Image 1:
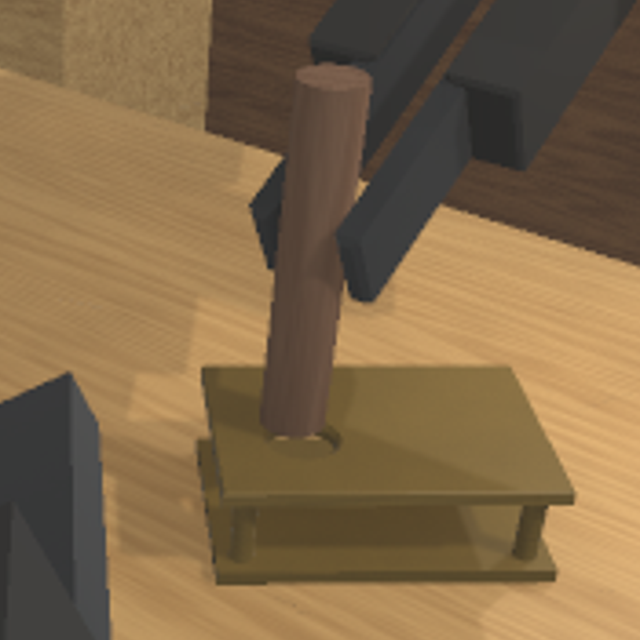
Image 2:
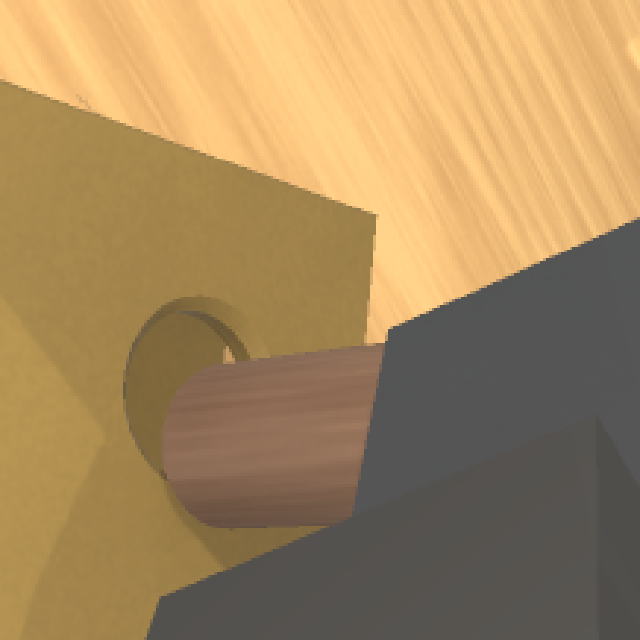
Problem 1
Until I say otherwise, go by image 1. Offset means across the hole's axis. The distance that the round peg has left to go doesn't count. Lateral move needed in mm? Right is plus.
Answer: 2.5 mm
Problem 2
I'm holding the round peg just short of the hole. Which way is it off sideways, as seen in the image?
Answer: Left.
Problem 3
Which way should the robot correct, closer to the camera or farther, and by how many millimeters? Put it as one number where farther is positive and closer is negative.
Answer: -3.8 mm
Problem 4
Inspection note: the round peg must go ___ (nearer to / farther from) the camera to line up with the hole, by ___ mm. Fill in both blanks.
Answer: Nearer to, 3.8 mm
